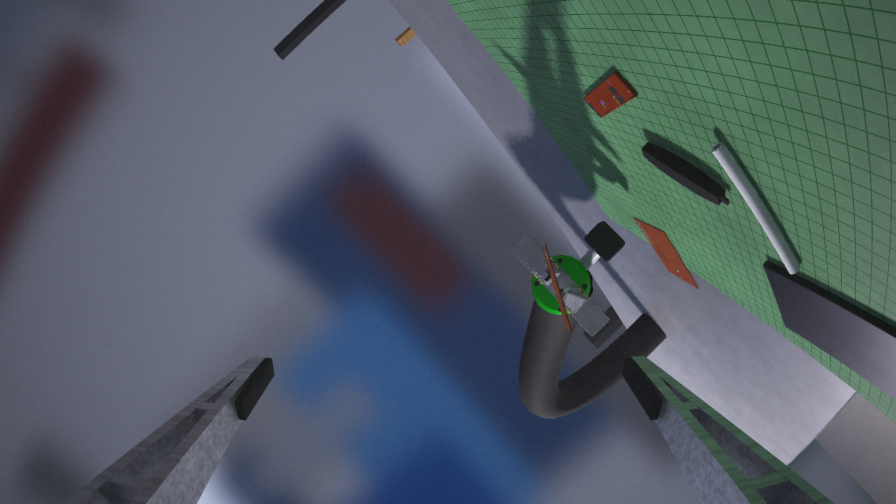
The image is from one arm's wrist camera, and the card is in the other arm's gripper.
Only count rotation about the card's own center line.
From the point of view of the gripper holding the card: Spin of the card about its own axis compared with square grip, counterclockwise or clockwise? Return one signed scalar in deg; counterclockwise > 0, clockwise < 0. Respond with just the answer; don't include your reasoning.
27
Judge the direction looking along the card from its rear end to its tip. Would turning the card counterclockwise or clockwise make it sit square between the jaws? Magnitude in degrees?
Clockwise, 27 degrees
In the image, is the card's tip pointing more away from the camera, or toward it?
Toward
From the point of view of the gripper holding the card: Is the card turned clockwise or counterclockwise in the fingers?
Counterclockwise
